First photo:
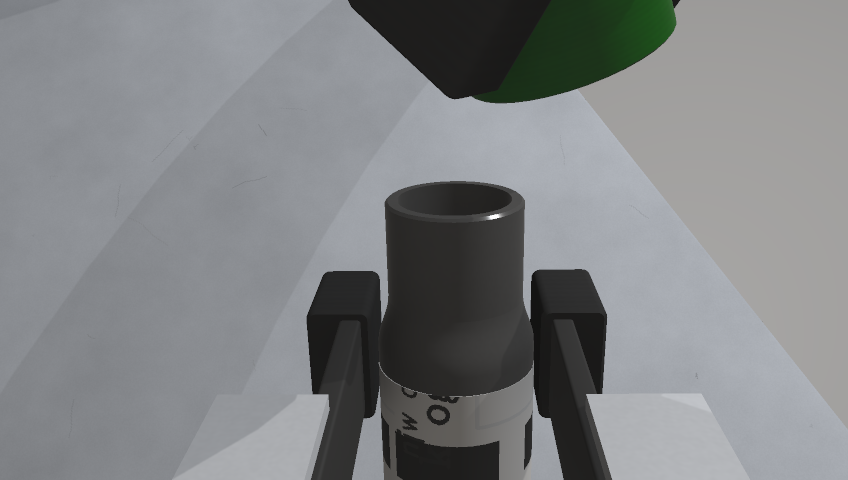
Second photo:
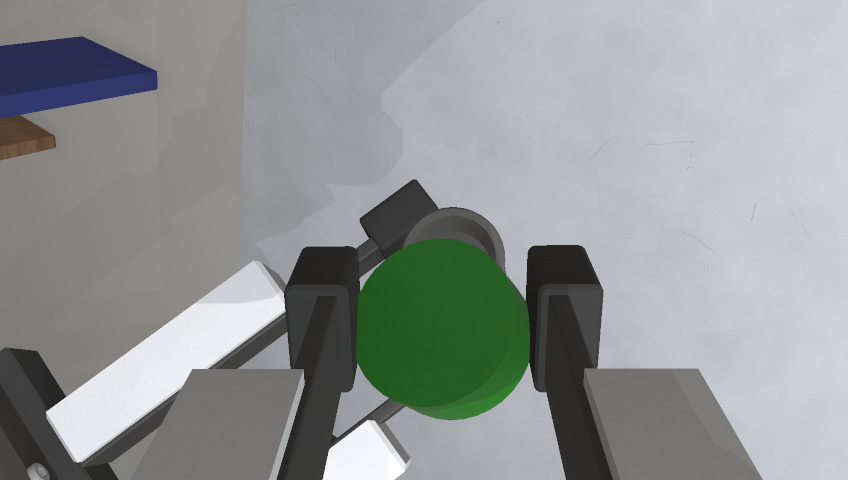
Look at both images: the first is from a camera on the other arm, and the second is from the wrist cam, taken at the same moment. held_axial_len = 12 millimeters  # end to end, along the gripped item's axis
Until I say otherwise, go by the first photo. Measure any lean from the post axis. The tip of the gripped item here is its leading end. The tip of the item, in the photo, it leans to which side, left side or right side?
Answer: right
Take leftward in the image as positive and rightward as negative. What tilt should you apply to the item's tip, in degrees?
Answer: 19°
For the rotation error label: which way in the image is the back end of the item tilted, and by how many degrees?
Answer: Left, 19°
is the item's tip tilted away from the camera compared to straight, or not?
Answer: yes
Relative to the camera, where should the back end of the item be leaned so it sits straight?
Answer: Away from the camera
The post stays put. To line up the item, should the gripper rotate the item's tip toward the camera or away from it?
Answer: Rotate the tip 11° toward the camera.
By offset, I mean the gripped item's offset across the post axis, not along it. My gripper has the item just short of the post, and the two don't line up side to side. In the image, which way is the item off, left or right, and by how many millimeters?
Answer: Right, 15.3 mm
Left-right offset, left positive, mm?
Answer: -15.3 mm
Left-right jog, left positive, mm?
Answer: 15.3 mm
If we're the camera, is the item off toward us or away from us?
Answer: toward us
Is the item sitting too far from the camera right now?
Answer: No
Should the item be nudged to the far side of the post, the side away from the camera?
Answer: Yes
